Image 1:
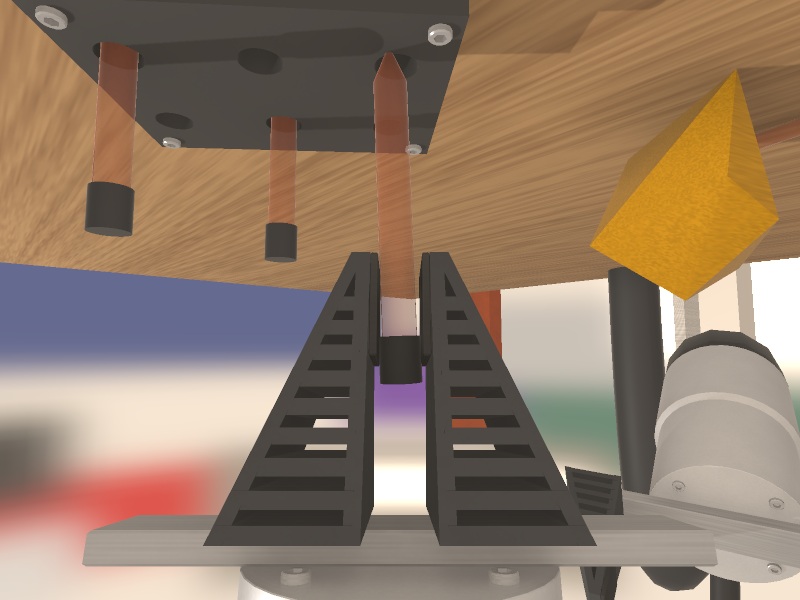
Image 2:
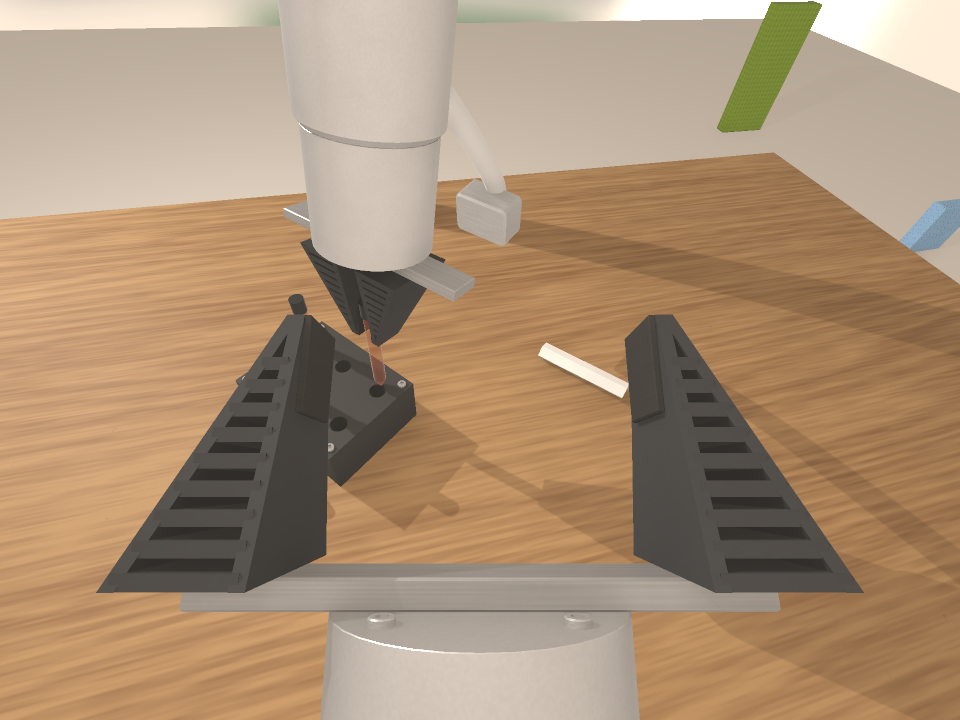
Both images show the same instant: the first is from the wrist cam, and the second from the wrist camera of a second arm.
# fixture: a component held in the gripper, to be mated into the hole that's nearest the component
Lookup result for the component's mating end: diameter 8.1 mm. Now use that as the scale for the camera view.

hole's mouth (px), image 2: [377, 390]
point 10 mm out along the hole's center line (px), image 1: [396, 104]
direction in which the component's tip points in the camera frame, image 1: [-0.04, -1.00, 0.09]
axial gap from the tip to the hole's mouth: 0 mm
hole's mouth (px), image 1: [396, 67]
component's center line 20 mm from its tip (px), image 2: [378, 366]
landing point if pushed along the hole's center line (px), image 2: [381, 384]
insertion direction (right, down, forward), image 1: [0.00, -1.00, 0.10]
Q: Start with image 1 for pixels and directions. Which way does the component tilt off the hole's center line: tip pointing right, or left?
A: left
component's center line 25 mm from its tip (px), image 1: [392, 154]
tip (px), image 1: [389, 54]
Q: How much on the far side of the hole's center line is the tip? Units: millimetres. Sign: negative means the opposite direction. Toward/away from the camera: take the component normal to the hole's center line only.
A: -6
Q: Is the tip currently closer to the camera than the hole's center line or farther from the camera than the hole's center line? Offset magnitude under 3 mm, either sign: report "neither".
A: closer
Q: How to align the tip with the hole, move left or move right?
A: right
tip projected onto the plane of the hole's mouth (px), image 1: [389, 53]
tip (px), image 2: [381, 384]
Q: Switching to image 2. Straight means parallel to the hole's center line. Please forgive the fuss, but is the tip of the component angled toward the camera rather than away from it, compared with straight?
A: No
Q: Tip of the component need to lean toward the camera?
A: Yes
